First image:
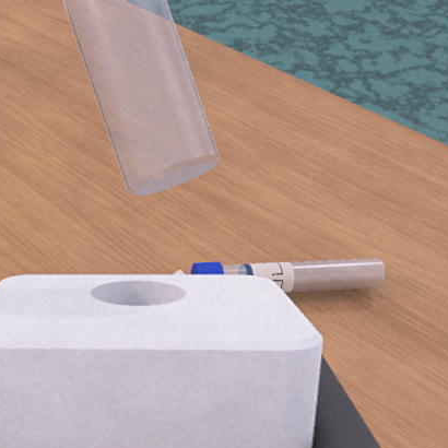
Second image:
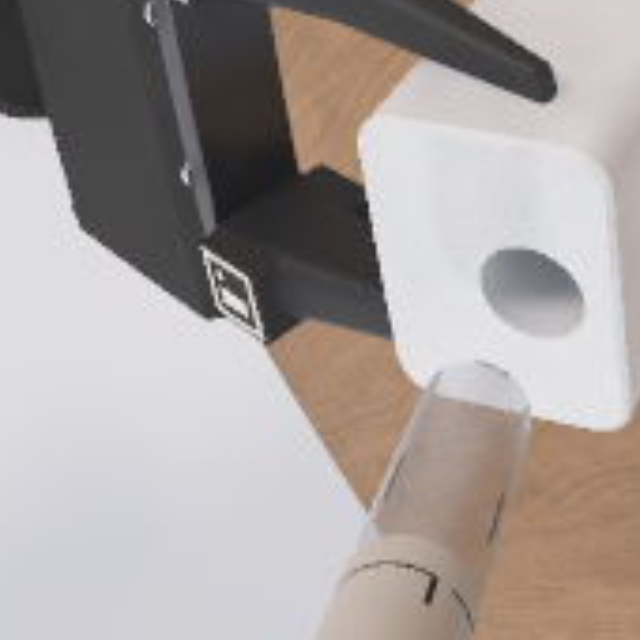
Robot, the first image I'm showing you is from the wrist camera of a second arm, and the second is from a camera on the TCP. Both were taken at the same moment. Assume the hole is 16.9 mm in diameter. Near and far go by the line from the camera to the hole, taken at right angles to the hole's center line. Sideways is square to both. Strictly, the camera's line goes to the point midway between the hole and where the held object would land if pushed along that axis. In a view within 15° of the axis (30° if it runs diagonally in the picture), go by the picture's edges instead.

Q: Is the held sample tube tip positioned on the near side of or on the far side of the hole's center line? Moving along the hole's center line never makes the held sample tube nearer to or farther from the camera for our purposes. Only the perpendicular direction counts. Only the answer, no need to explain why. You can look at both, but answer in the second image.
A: Far side

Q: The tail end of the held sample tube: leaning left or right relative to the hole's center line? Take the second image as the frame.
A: Right

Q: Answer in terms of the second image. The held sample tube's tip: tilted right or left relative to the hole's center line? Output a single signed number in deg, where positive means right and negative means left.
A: -5

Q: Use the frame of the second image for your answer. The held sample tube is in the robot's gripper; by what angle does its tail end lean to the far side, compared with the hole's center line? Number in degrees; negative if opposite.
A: -25

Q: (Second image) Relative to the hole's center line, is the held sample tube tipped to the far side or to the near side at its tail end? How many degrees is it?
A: 25 degrees to the near side
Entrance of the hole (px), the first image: [137, 292]
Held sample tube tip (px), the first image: [174, 179]
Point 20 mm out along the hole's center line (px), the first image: [139, 176]
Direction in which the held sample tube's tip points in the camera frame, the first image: [0.32, 0.95, 0.00]
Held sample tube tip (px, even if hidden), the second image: [476, 410]
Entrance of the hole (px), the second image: [532, 294]
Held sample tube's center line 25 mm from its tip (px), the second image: [446, 494]
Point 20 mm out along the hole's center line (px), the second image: [476, 384]
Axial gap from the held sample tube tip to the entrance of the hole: 19.5 mm
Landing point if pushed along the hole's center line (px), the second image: [529, 323]
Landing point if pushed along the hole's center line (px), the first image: [171, 294]

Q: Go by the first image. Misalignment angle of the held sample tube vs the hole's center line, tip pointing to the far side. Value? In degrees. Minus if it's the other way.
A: -16

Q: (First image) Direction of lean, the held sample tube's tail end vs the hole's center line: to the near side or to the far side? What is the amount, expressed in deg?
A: 16 degrees to the far side

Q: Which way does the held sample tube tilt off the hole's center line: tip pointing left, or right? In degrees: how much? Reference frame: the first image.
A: 20 degrees right

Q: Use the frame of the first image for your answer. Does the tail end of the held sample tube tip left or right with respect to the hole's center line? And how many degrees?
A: 20 degrees left
